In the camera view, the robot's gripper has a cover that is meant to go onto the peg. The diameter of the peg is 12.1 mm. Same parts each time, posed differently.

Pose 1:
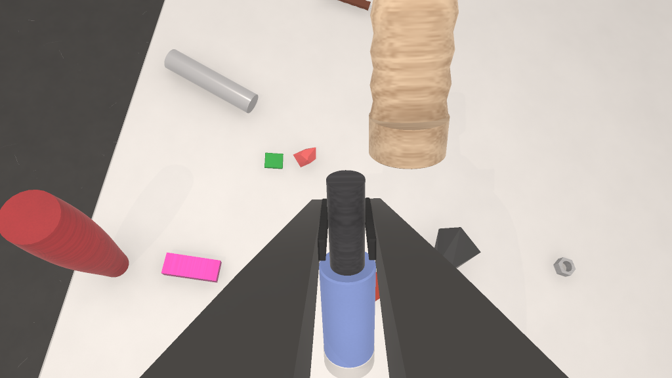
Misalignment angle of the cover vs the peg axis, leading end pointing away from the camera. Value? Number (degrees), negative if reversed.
-0.4

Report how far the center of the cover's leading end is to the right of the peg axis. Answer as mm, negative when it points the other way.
17

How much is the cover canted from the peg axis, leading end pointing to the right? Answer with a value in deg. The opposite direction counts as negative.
0.3

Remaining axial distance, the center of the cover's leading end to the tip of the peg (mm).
14 mm

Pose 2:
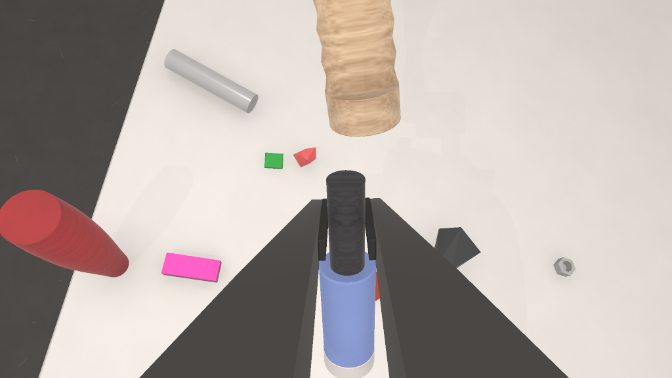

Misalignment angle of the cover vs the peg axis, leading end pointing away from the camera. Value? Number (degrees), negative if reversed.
2.3

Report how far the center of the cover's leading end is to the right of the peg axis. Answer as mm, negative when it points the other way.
6

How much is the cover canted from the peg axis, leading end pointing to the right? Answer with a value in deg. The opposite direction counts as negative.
5.7

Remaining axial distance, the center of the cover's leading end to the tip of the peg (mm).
19 mm

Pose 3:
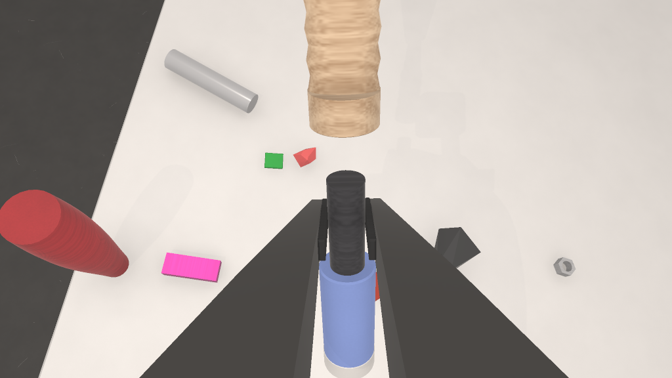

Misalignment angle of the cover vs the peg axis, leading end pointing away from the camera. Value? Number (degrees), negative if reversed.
0.0

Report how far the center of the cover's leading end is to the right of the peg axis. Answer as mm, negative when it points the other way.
0

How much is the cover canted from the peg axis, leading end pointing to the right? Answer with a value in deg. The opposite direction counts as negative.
0.0

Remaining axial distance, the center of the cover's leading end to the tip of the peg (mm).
18 mm

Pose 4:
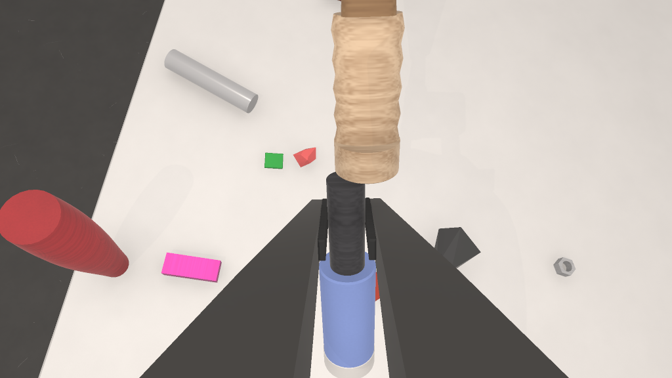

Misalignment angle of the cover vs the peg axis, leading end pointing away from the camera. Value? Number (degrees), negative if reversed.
0.1

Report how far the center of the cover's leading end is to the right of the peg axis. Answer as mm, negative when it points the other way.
7

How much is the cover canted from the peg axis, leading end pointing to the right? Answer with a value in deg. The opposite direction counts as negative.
0.0

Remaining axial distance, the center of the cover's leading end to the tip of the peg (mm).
1 mm
